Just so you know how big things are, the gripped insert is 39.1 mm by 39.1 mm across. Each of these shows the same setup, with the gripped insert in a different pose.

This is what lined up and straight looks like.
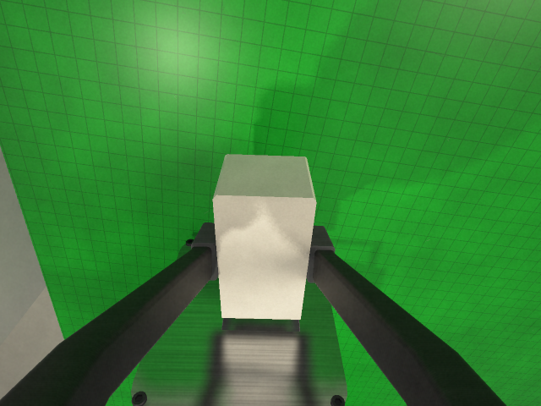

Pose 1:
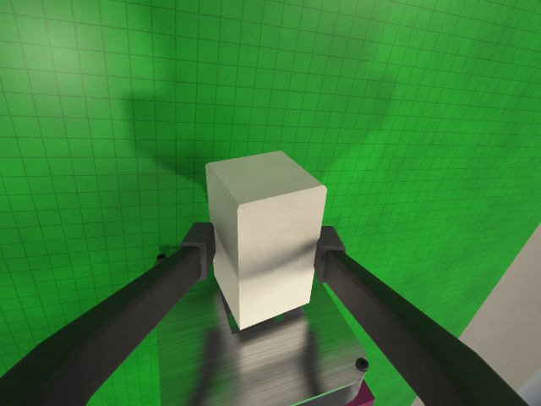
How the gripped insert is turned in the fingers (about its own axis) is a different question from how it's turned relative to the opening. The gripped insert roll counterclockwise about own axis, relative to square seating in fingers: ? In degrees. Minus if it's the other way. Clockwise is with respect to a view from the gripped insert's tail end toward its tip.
26
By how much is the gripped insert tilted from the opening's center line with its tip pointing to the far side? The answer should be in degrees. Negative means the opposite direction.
0
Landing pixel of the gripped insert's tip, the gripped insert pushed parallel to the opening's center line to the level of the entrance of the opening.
(259, 297)

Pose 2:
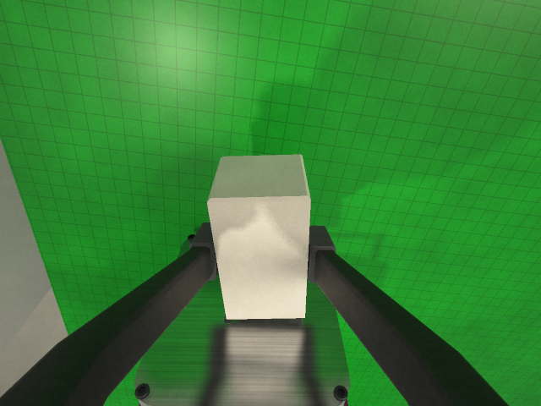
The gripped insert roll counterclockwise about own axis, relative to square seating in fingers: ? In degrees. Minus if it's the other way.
0
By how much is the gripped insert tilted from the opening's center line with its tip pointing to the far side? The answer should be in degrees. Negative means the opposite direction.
0
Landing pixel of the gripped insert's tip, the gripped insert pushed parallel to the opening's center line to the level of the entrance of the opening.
(266, 295)
